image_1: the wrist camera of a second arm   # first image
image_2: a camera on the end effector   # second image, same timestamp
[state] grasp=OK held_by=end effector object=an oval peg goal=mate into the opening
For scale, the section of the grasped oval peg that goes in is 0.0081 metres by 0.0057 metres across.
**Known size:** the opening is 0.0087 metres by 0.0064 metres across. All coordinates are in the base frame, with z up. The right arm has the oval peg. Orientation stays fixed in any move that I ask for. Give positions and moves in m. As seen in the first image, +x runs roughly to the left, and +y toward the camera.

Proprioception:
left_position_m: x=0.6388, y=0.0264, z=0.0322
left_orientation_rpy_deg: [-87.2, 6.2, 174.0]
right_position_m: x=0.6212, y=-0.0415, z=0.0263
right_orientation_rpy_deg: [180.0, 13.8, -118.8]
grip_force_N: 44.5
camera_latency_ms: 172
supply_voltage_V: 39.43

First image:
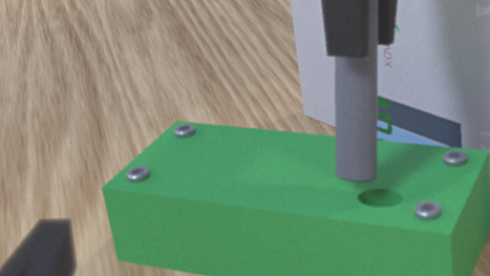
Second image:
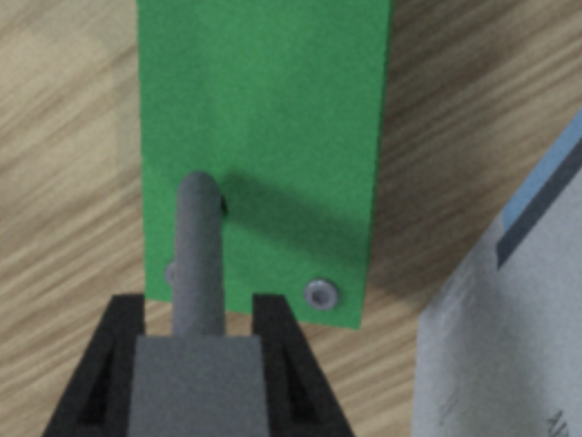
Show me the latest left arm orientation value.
[-87.2, 6.2, 174.0]
